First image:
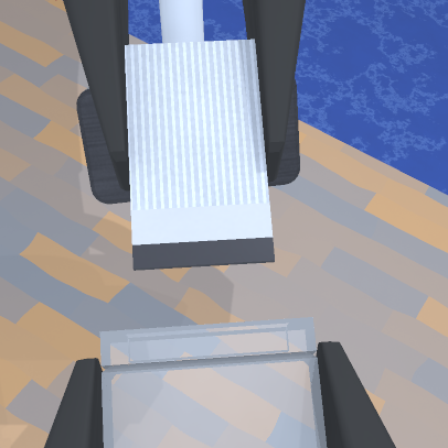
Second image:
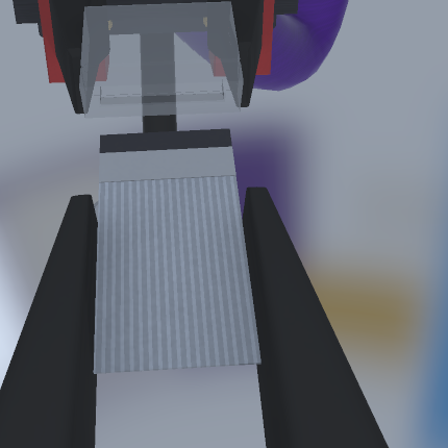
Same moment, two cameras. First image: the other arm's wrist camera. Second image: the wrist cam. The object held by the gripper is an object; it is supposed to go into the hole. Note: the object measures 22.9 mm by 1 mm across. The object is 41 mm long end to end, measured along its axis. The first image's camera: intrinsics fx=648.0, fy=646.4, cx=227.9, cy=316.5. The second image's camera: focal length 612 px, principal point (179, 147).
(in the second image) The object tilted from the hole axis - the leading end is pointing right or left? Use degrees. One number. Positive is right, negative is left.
0
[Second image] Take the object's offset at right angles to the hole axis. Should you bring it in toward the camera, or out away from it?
Out away from it
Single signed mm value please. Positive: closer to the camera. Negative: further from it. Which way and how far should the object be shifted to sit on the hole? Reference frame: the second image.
-4
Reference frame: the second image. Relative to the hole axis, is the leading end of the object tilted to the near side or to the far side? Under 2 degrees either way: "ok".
ok
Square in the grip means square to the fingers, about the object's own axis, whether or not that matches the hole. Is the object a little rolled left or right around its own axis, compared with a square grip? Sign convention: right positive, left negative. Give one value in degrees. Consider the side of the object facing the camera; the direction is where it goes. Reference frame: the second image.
0
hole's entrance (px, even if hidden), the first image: (207, 330)
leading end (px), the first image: (204, 265)
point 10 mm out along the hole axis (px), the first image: (203, 267)
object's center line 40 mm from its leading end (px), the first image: (190, 48)
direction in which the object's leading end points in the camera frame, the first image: [0.07, 0.97, -0.22]
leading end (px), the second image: (165, 133)
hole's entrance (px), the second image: (162, 100)
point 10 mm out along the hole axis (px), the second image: (164, 140)
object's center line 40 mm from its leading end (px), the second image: (177, 360)
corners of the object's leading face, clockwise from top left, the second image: (100, 134), (229, 128), (229, 132), (100, 138)
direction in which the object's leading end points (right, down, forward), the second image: [-0.06, -0.80, 0.60]
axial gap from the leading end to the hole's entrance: 12 mm
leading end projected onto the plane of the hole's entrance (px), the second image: (162, 85)
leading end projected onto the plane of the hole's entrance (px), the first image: (209, 335)
